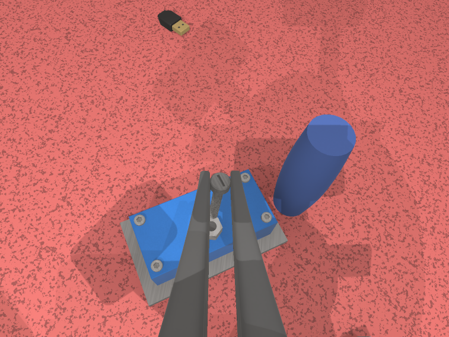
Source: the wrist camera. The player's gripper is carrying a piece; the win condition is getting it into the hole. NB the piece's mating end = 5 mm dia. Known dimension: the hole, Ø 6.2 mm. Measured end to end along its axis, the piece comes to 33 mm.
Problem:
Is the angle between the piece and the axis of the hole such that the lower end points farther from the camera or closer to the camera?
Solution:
closer
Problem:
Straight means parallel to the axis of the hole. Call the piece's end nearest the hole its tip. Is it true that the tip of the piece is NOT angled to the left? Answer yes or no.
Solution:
no
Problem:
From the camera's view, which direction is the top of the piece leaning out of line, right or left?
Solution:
Right
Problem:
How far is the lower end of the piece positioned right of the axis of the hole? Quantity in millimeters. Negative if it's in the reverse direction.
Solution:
0.6
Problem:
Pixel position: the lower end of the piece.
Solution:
(213, 214)
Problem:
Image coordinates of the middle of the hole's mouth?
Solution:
(211, 226)
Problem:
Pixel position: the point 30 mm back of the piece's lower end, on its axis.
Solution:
(219, 184)
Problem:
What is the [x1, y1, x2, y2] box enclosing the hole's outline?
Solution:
[206, 221, 216, 231]
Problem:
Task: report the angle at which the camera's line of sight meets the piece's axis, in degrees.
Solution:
28°
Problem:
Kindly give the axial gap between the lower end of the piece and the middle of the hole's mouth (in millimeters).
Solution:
20.2 mm
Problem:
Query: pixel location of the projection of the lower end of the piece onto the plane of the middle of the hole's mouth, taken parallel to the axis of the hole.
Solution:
(212, 226)
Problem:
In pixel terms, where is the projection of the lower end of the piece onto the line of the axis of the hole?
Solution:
(211, 214)
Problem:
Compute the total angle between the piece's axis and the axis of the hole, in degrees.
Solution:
9°
